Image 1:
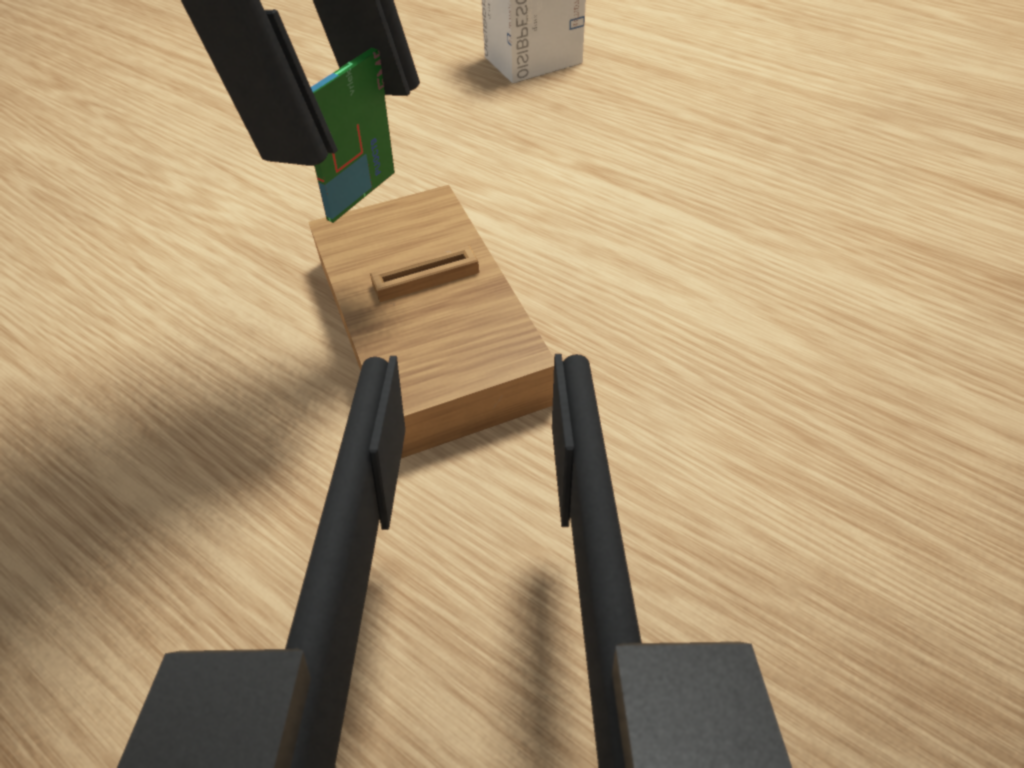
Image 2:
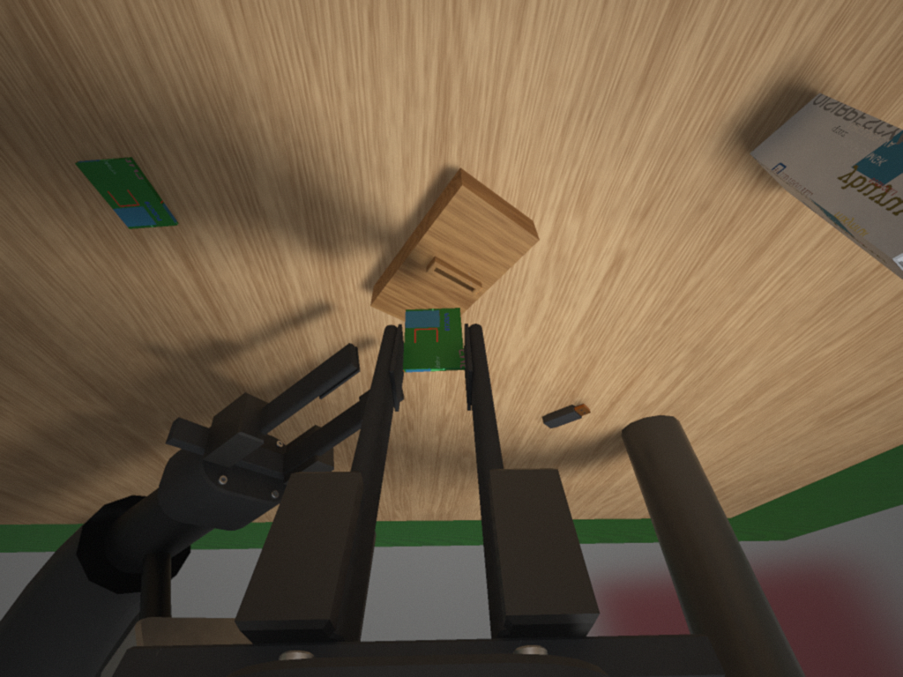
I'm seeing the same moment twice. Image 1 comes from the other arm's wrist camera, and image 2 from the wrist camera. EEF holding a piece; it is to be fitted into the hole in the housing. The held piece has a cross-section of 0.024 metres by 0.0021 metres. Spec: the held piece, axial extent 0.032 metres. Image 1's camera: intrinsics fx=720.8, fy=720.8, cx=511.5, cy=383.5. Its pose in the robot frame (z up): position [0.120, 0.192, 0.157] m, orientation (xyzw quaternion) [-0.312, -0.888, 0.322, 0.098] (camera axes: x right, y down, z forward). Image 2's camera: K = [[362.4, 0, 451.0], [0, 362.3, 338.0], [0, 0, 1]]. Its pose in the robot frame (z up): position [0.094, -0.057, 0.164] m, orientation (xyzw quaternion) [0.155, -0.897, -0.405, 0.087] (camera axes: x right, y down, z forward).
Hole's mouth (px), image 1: (424, 266)
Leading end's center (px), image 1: (362, 196)
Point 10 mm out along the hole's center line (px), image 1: (419, 238)
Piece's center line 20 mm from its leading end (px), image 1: (349, 122)
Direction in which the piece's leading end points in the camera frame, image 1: [-0.01, 0.63, 0.78]
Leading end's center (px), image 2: (432, 309)
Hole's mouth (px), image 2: (454, 280)
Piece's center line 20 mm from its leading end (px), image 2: (433, 345)
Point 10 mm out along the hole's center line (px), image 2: (455, 294)
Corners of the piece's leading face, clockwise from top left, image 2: (405, 309), (460, 307), (460, 310), (406, 312)
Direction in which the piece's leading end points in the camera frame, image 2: [-0.05, -0.78, 0.63]
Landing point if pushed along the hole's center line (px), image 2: (433, 270)
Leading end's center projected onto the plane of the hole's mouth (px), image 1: (380, 280)
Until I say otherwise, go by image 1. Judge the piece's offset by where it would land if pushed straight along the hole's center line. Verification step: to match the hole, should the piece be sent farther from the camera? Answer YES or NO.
YES
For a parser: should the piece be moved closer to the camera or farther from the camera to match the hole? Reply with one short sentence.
It should be moved farther from the camera.
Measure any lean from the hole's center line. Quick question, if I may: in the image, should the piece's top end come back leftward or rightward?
It should come back 2° leftward.
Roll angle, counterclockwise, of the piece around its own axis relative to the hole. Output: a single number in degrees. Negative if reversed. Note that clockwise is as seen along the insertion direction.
36
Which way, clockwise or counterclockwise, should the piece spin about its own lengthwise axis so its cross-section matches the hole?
Clockwise
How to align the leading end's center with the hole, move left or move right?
Right
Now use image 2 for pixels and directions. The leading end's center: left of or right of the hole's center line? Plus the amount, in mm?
10.7 mm left
